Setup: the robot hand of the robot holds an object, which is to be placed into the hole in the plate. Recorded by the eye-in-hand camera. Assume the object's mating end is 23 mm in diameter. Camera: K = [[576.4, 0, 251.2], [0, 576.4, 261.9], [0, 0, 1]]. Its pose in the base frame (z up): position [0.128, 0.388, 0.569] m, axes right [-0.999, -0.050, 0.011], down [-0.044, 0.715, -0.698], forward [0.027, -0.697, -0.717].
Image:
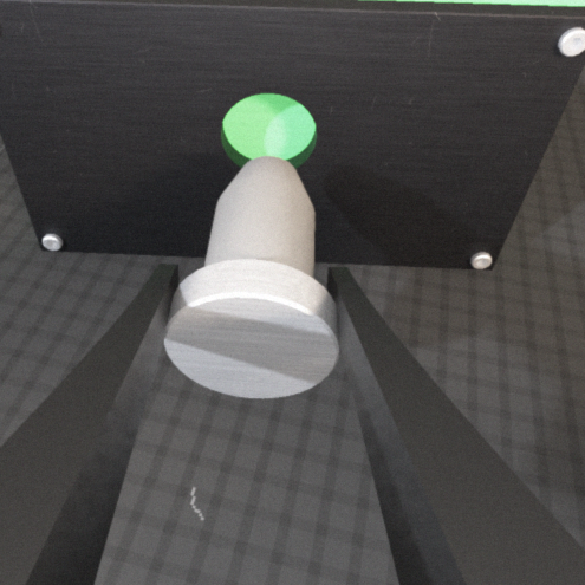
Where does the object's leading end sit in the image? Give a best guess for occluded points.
(269, 180)

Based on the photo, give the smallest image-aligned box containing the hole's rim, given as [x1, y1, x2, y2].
[221, 93, 316, 175]

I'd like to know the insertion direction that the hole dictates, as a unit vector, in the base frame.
[0.00, -1.00, 0.00]

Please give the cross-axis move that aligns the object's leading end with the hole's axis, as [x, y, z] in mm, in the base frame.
[0.7, 0.0, -2.1]

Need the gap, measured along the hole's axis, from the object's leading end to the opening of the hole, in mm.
22.1

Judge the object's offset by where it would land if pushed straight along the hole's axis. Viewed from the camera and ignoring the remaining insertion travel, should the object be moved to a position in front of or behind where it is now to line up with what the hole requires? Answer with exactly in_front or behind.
behind

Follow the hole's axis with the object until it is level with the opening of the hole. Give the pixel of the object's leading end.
(271, 130)

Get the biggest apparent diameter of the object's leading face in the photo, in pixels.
59

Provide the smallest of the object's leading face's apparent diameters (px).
47

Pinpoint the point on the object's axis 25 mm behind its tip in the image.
(261, 250)

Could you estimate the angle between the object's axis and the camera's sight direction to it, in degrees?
38

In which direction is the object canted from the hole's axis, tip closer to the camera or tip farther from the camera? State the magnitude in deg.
0°

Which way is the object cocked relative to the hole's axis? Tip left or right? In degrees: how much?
2° right

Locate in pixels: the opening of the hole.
(268, 137)

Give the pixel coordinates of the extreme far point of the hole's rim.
(266, 175)

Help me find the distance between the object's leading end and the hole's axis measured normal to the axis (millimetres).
2.2
